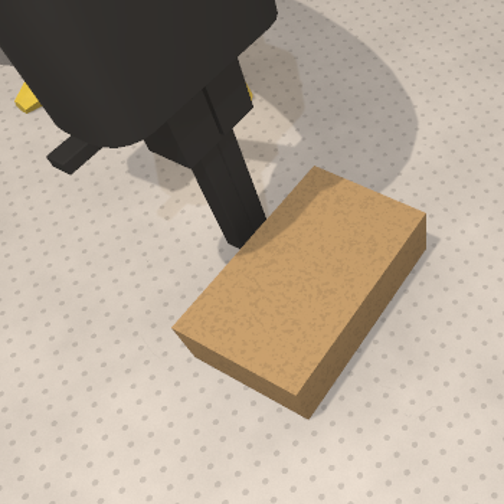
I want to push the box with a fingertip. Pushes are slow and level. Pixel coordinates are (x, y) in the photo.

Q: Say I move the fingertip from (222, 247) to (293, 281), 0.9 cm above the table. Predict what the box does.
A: It slides along with almost no turn.
